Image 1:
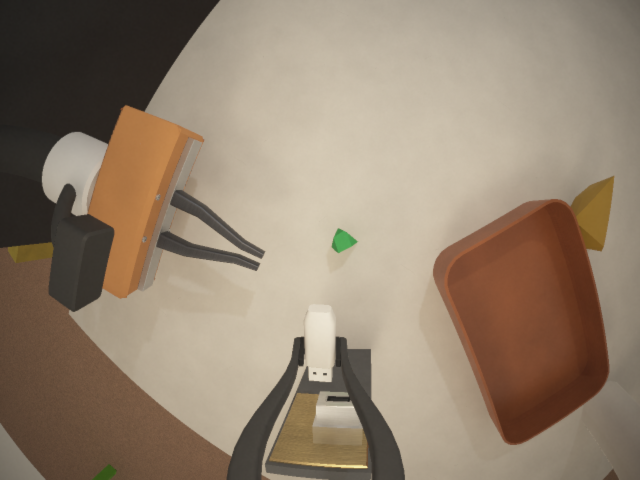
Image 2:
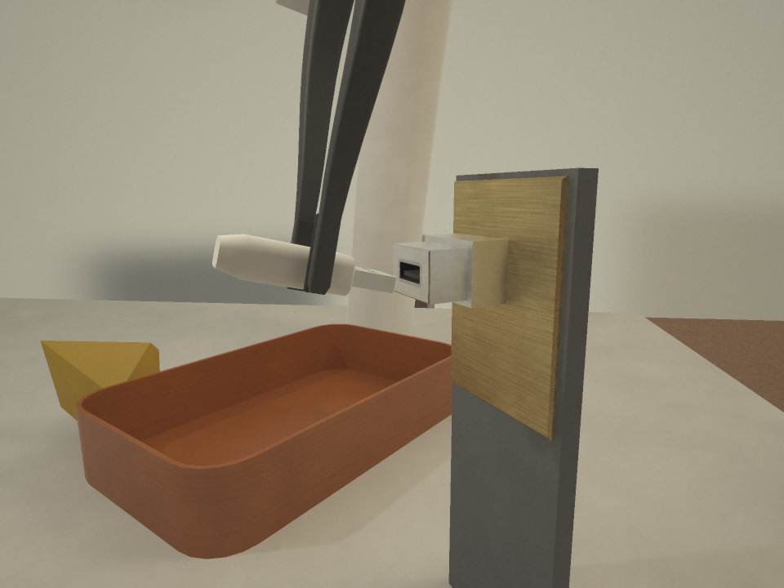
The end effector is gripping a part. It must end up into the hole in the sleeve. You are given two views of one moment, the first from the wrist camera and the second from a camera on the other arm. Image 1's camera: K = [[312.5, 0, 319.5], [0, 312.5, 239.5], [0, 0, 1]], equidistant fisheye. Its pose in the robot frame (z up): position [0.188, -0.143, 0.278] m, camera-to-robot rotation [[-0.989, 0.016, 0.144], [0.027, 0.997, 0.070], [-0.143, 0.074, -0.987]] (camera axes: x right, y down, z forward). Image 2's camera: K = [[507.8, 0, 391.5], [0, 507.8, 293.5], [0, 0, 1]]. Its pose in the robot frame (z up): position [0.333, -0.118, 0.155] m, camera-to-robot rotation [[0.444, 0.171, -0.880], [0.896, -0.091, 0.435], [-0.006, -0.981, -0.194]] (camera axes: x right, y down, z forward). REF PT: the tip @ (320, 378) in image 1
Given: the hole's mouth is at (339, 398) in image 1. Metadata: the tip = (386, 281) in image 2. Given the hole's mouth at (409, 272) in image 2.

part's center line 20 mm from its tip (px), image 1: (320, 349)
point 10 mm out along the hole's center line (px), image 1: (338, 383)
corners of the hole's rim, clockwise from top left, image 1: (327, 395), (351, 396), (350, 401), (326, 401)
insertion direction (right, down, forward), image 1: [0.03, 1.00, 0.07]
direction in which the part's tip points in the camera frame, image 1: [0.01, 0.95, 0.31]
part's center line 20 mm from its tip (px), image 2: (315, 269)
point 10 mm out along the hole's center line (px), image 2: (379, 274)
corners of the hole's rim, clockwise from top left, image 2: (399, 261), (420, 266), (420, 284), (399, 278)
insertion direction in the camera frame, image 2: [0.90, -0.09, 0.43]
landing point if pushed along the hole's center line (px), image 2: (425, 278)
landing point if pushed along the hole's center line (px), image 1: (321, 397)
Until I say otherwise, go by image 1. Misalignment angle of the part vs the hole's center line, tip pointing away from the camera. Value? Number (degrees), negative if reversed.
13.8
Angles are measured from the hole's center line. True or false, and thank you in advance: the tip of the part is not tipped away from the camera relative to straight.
False
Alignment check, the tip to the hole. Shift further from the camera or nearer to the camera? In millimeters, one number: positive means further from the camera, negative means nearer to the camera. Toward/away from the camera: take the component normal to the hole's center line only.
-1.6
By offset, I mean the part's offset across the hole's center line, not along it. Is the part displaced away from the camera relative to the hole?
Yes
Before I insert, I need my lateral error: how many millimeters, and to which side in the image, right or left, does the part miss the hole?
9.6 mm, left
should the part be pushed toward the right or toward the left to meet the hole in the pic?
toward the right
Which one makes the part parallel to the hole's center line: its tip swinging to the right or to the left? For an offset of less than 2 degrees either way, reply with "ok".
ok
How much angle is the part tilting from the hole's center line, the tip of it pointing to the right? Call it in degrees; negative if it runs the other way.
-1.2
